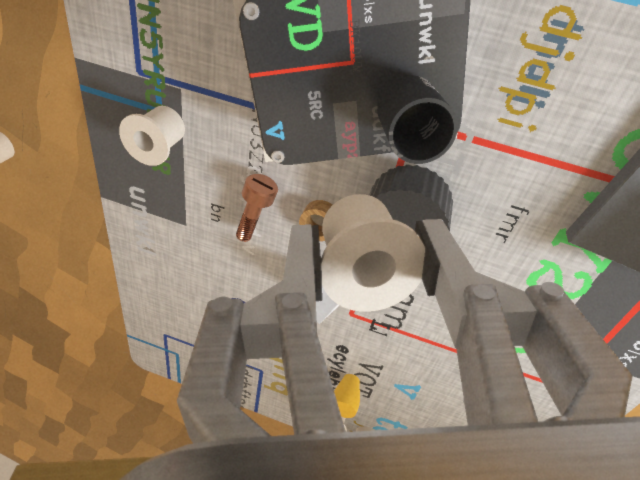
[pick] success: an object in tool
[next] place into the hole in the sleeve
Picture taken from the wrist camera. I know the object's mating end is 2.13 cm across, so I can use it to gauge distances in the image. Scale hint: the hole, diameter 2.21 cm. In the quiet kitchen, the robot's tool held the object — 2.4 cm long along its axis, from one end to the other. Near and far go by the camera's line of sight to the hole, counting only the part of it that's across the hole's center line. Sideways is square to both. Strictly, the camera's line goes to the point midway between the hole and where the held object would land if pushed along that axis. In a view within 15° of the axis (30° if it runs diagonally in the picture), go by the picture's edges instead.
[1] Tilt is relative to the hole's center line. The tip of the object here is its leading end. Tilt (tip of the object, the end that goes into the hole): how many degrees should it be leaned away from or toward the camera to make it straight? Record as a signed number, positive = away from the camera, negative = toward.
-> -2°
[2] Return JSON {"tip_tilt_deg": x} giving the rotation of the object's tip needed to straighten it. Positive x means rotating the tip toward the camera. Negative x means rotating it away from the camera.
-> {"tip_tilt_deg": 2}
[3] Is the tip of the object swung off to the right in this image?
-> No.
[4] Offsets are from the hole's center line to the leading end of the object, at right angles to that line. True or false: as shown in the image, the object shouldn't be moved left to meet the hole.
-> True
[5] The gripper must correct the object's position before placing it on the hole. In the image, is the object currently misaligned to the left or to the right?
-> To the left
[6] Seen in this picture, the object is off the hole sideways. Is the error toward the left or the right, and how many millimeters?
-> Toward the left, 31.3 mm
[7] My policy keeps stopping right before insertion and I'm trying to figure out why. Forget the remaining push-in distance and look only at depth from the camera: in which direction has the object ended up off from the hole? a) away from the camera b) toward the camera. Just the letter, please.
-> a
